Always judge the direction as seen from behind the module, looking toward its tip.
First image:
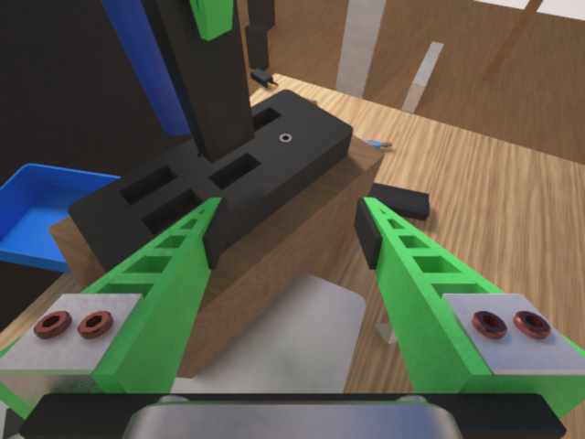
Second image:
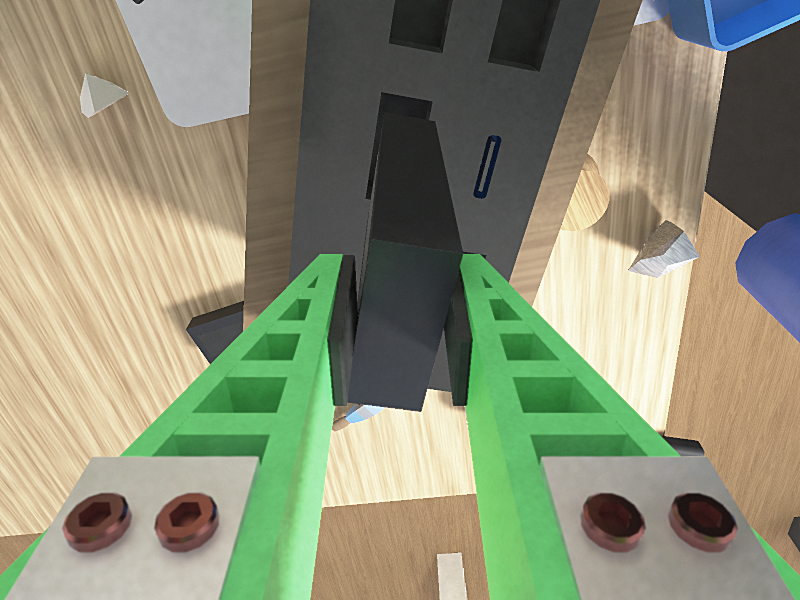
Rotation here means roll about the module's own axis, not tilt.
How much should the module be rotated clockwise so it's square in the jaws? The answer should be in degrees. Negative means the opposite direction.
-9.9
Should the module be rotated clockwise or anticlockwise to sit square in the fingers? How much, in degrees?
anticlockwise, 9.9 deg
